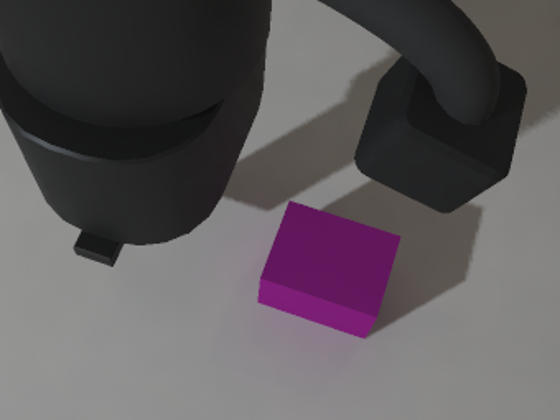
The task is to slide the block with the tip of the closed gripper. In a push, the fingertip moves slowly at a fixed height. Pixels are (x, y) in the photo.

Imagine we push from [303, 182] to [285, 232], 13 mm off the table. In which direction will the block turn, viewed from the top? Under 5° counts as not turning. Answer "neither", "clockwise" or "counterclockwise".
counterclockwise
